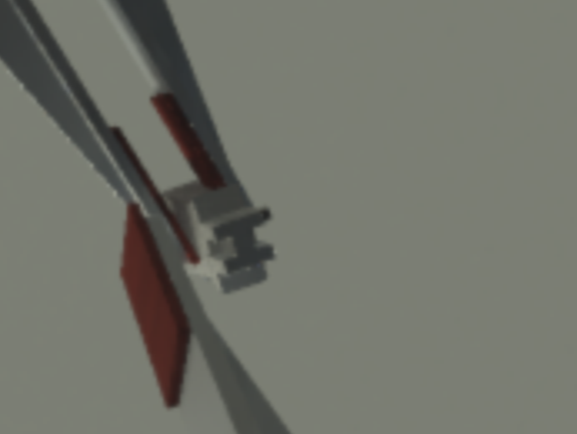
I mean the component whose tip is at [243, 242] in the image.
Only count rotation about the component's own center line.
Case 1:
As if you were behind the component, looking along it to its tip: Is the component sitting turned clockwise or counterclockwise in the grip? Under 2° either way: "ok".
counterclockwise
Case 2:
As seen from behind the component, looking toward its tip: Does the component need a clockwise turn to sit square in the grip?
yes
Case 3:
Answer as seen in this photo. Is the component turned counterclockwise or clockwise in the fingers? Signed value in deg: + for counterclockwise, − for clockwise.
-13.5
